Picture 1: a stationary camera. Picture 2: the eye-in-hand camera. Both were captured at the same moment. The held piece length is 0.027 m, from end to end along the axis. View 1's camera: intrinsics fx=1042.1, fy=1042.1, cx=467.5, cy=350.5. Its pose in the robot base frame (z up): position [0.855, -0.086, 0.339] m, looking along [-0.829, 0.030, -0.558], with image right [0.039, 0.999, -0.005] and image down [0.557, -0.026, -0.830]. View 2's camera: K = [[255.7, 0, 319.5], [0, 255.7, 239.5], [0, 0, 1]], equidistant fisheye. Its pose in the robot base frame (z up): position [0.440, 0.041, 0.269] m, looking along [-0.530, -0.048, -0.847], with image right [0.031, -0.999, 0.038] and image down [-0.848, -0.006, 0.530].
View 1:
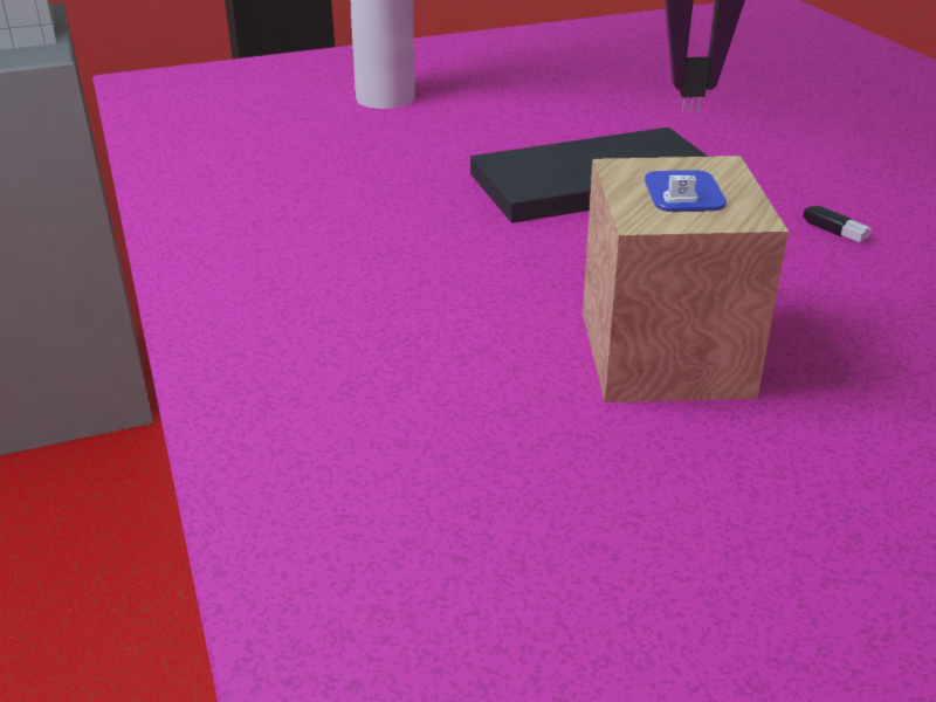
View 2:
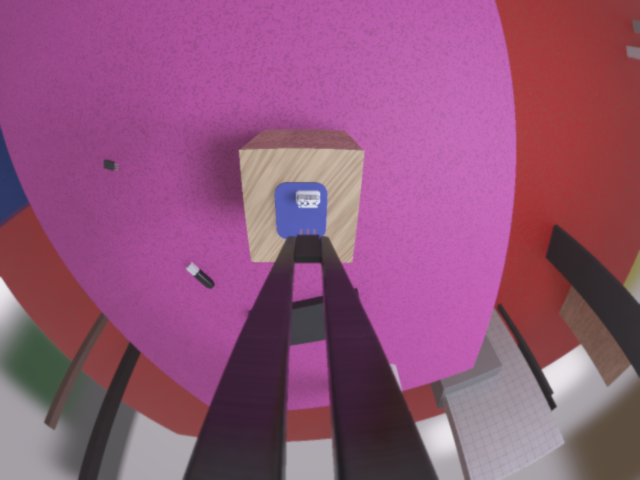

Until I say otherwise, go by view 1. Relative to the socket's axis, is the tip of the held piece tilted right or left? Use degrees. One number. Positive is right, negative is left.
0

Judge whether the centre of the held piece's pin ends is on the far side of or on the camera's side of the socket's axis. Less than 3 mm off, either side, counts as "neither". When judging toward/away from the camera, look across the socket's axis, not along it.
neither

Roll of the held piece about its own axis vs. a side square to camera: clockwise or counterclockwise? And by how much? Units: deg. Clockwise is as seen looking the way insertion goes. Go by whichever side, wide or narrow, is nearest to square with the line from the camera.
Unclear from this view: probably between 4° clockwise and 29° counterclockwise. A closer look or another angle would help.
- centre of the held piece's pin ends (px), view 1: [690, 112]
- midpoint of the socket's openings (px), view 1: [682, 177]
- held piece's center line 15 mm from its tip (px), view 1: [694, 83]
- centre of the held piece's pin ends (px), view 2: [307, 229]
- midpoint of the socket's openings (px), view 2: [308, 203]
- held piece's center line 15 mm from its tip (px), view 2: [307, 245]
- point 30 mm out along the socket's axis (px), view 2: [307, 225]
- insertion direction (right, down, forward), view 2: [-0.04, -0.53, 0.85]
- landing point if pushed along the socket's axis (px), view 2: [308, 203]
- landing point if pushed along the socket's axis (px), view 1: [682, 177]
